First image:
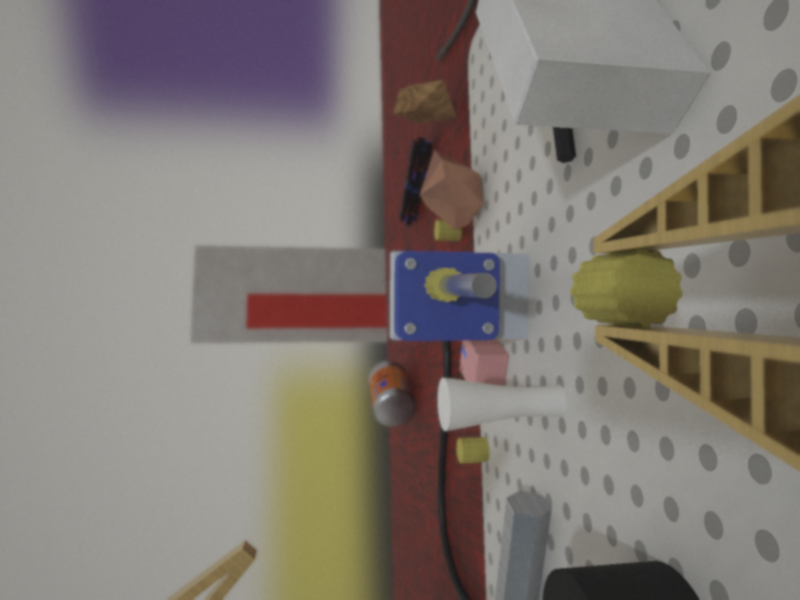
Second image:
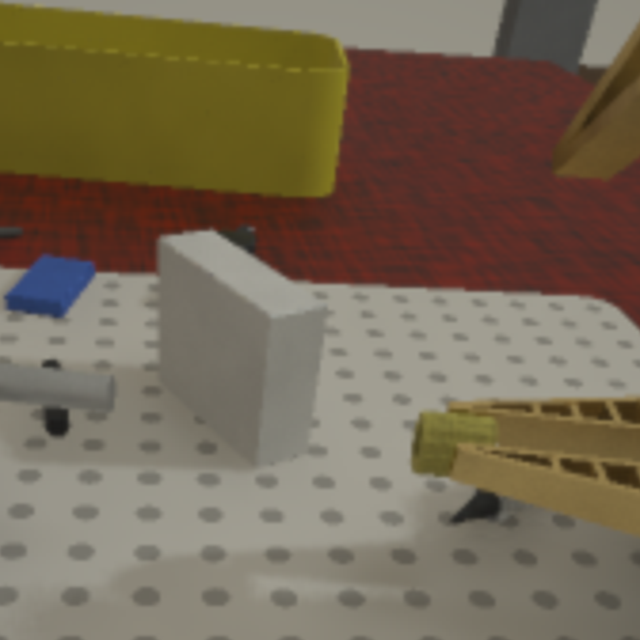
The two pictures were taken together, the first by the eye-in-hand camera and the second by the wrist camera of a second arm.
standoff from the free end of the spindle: 67.9 mm
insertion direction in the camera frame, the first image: [-0.16, -0.03, 0.99]
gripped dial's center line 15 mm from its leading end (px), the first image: (646, 288)
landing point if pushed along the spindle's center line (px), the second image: (112, 407)
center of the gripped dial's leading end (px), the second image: (417, 442)

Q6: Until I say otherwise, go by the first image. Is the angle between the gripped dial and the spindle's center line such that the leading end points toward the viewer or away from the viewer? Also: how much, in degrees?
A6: toward, 1 degree
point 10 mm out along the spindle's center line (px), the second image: (157, 399)

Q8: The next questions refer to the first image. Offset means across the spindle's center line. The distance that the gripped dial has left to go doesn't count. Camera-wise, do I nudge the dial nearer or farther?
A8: nearer

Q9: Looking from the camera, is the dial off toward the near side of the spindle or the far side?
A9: Far side
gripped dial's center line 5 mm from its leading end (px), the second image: (440, 444)
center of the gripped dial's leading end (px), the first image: (601, 289)
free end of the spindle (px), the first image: (484, 285)
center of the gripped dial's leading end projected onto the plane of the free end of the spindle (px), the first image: (493, 286)
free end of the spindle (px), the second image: (111, 394)

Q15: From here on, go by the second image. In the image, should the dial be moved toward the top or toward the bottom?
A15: Top
